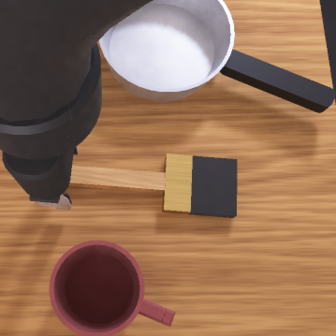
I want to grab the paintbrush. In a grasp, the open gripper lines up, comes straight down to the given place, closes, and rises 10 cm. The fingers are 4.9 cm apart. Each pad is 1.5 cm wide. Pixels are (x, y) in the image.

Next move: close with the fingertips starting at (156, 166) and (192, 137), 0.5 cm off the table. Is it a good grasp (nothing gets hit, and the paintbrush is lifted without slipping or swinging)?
No.
